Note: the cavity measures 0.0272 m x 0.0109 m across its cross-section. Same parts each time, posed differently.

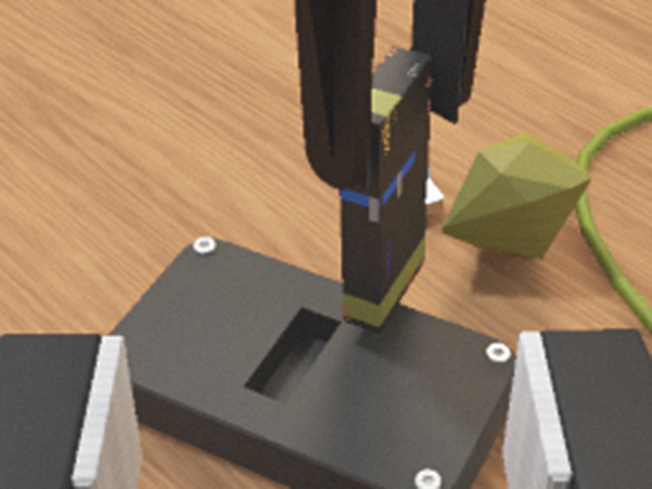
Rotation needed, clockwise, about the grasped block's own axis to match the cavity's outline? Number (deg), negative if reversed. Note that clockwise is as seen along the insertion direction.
1
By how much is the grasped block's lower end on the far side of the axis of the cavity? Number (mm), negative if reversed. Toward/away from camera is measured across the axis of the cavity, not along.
13
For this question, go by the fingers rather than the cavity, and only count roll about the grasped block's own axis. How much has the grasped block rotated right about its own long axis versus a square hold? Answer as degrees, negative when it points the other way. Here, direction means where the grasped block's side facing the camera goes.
16
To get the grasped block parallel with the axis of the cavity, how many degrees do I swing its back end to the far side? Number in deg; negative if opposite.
-1
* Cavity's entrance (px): (293, 353)
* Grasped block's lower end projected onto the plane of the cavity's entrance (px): (384, 309)

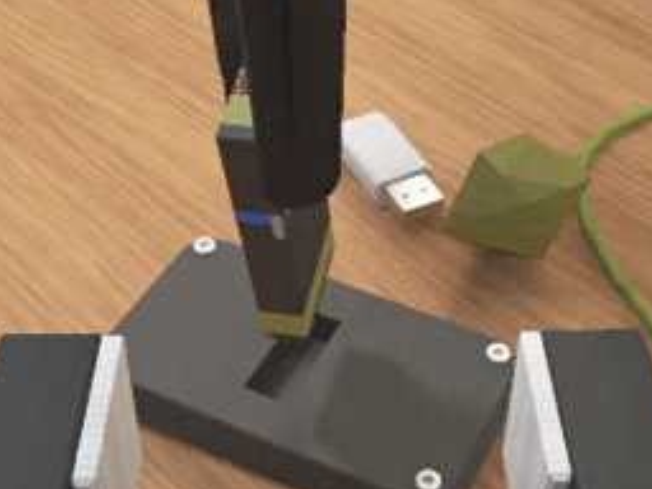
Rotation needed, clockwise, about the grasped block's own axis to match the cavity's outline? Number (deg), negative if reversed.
15
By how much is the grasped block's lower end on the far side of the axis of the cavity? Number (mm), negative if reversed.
-5
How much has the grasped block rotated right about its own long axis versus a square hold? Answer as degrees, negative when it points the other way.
-29
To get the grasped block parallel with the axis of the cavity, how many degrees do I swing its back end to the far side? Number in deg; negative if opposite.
7
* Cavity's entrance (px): (293, 353)
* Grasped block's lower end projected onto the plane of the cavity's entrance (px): (305, 368)

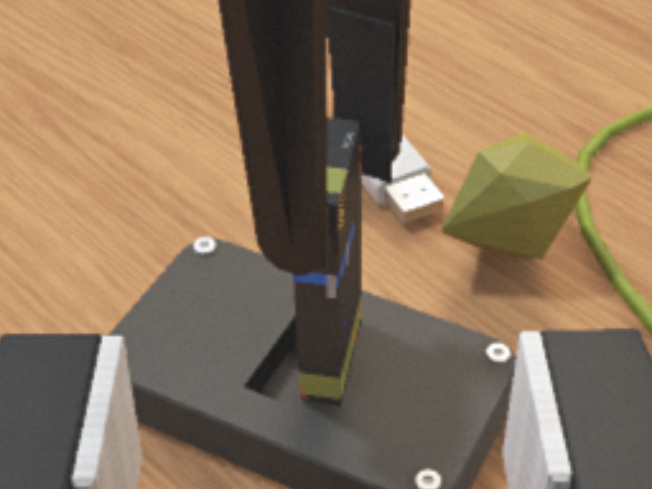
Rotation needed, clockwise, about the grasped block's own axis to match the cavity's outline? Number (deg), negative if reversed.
17
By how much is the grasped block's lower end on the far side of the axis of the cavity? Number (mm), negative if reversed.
-3
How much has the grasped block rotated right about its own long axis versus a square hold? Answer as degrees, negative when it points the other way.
17
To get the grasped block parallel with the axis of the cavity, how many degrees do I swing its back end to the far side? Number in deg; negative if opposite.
-1
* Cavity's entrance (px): (293, 353)
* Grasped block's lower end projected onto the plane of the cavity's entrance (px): (331, 362)

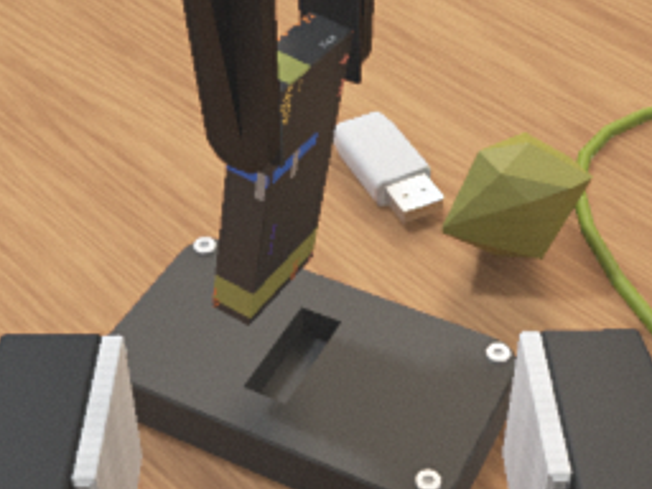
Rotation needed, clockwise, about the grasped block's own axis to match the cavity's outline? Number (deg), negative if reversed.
-2
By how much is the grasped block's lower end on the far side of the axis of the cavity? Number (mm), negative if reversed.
0
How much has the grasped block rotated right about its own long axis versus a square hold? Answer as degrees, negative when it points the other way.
0
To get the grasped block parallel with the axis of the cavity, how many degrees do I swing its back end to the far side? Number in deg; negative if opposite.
0
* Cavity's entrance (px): (293, 353)
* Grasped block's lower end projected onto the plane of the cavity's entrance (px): (270, 357)

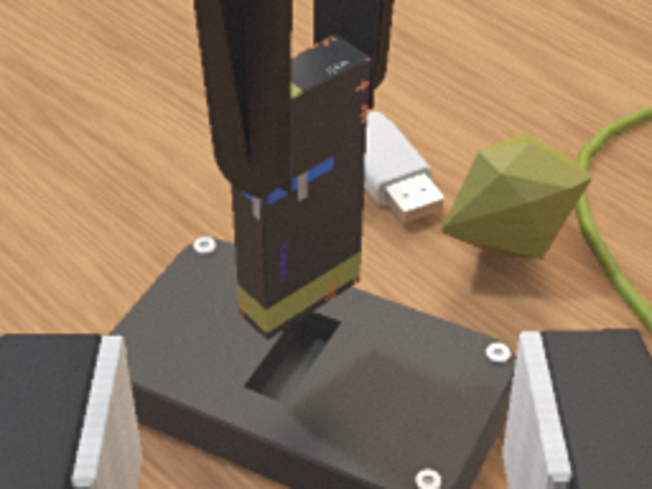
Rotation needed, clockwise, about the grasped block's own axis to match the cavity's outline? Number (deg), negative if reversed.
-22
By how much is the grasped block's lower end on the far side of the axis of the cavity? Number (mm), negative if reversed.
-5
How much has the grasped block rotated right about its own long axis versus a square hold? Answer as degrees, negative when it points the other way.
-17
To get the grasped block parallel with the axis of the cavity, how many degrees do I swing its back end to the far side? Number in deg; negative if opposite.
1
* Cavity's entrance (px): (293, 353)
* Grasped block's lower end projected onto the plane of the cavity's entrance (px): (305, 369)

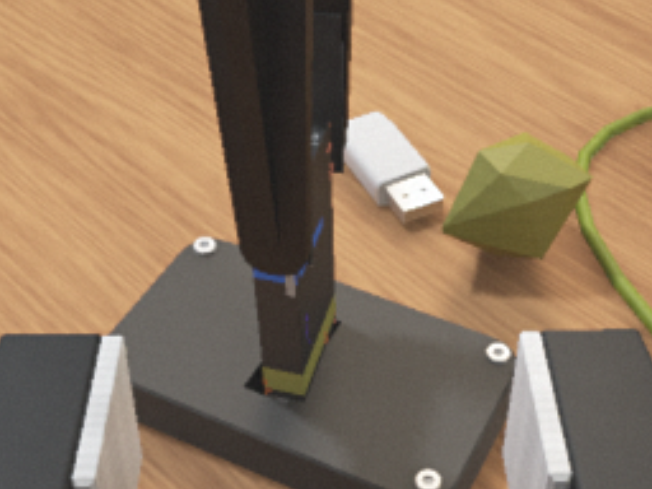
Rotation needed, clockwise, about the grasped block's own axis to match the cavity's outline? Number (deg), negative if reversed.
12
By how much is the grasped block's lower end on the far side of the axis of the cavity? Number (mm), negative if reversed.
-1
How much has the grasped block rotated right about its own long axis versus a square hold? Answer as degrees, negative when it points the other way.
-3
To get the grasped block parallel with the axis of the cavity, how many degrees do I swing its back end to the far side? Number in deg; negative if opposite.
0
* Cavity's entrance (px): (293, 353)
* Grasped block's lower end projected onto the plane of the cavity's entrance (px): (301, 356)

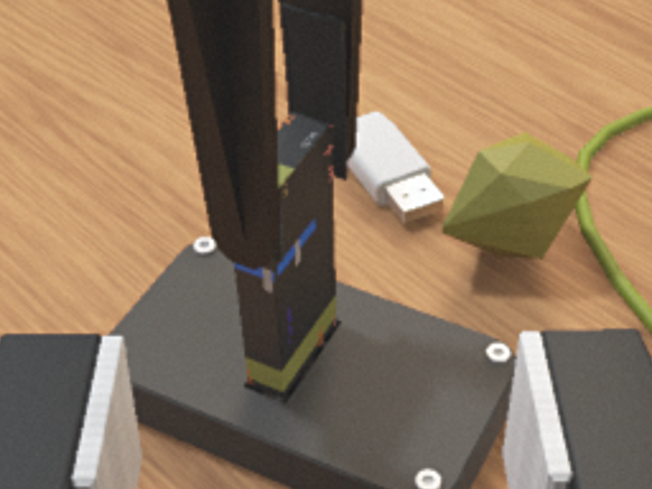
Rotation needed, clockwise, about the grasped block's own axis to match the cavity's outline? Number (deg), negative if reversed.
0
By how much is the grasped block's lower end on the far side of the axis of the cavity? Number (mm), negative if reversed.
0
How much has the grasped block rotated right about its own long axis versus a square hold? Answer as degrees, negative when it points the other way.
0
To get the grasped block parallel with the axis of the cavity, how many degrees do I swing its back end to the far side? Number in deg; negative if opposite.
0
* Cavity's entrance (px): (293, 353)
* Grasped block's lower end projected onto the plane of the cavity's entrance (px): (293, 353)

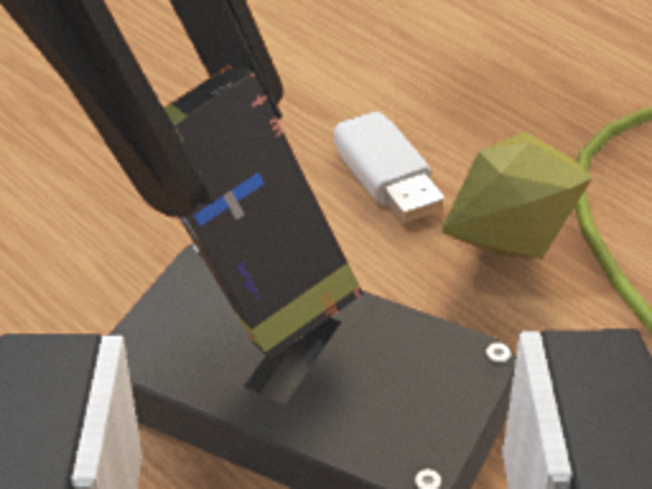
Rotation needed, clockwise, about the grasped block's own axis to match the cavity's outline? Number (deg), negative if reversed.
-31
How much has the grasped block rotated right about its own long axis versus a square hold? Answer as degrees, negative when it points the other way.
-31
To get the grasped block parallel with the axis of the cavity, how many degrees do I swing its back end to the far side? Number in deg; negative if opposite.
-9
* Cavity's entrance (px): (293, 353)
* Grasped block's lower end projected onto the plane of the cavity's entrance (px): (310, 352)
